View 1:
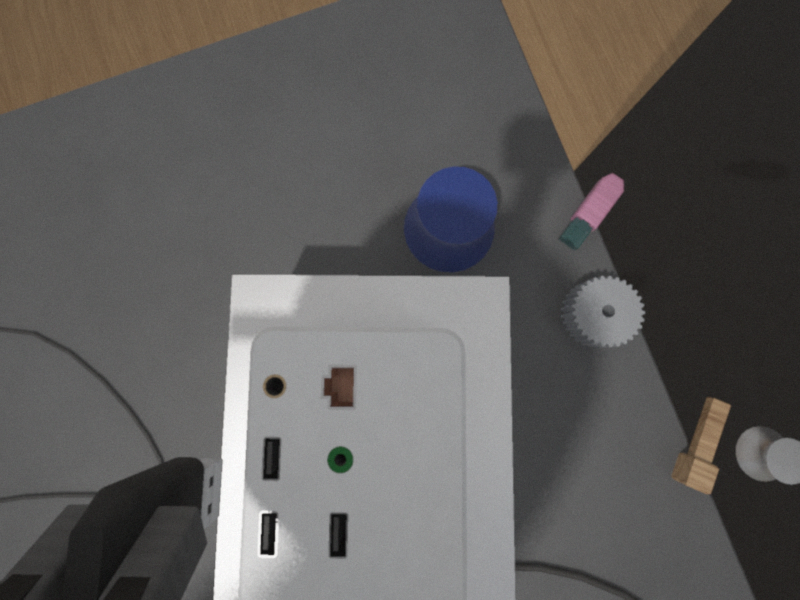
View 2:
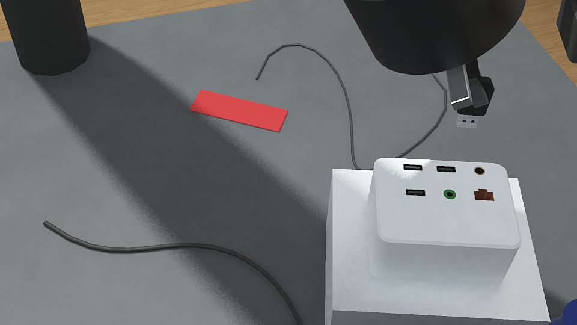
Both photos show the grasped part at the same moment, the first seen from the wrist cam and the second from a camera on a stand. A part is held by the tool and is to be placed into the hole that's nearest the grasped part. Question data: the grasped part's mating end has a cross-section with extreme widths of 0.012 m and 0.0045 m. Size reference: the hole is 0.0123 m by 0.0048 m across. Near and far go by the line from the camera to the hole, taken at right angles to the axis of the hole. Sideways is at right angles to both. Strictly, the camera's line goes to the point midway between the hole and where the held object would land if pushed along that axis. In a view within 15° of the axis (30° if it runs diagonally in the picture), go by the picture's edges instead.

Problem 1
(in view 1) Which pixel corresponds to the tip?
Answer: (211, 487)
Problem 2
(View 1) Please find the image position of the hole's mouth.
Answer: (271, 458)
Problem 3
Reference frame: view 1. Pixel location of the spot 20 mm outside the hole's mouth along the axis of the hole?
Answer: (248, 477)
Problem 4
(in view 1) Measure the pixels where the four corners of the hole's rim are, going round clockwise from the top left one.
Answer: (264, 438), (280, 438), (278, 479), (262, 479)
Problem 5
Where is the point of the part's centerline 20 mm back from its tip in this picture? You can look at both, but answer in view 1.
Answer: (160, 520)
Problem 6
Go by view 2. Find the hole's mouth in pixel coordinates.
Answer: (446, 169)
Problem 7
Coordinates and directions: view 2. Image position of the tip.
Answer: (465, 125)
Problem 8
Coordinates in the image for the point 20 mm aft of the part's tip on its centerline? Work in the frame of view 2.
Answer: (474, 101)
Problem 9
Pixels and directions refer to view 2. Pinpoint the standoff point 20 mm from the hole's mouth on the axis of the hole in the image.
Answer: (452, 148)
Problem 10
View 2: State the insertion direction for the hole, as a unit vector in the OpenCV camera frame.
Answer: [-0.03, 0.66, 0.75]
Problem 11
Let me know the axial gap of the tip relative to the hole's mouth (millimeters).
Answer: 41.7
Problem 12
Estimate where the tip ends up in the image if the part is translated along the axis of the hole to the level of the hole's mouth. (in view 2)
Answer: (451, 169)
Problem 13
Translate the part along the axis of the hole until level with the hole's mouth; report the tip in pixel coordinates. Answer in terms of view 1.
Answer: (271, 446)
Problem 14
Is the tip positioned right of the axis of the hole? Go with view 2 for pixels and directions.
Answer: Yes
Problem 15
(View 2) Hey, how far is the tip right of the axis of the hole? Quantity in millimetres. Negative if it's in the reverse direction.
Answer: 3.5
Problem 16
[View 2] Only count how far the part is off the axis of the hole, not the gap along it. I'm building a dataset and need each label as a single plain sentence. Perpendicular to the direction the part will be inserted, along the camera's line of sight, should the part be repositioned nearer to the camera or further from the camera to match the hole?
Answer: It should be repositioned nearer to the camera.
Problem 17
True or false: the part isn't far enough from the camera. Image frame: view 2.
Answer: False
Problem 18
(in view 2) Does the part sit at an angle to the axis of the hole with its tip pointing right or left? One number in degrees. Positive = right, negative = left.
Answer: -1
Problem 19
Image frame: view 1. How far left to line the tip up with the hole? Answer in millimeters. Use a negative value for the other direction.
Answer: -0.2
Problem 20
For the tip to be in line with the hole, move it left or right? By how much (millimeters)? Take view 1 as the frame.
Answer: 0.2 mm right
